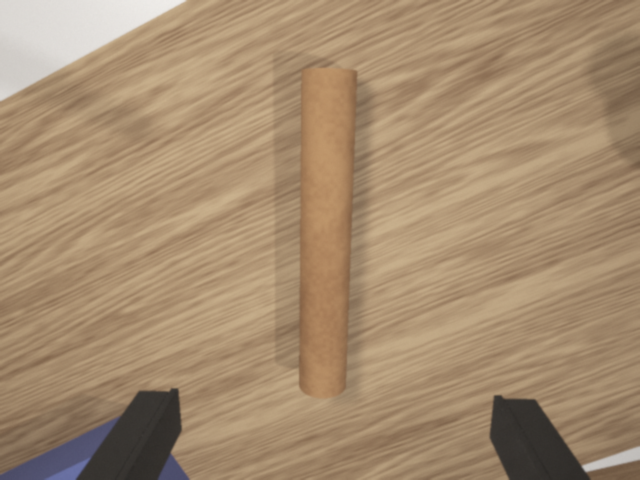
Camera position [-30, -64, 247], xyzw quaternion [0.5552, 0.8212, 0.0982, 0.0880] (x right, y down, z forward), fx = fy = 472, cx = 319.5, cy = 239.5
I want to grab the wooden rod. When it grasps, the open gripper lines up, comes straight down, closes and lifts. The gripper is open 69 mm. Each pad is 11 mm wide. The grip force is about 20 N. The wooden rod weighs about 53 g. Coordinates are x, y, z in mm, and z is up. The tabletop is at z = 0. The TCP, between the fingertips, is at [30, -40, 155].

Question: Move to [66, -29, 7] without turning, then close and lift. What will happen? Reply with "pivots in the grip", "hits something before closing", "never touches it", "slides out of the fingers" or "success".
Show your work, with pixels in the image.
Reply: Open fingertips: [268, 305] and [394, 307]
Their height above the table: 7 mm
Way in: clear.
The fingers overlap it by 19 mm from their tips.
Width at the pads: 25 mm
Once gripped, the pads press on it head-on.
Weight: about 53 g
Center of mass: [325, 241], 38 mm horizontally from the middle of where it's gripped
The pads can hold that.
Answer: success

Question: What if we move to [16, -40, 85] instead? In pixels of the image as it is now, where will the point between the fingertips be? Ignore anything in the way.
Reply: [349, 262]

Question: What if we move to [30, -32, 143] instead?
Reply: [366, 394]

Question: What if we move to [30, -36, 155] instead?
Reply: [350, 418]

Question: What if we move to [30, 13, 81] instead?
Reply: [465, 341]

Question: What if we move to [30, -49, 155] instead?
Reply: [299, 399]

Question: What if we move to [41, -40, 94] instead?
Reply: [323, 330]

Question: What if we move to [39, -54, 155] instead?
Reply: [262, 420]
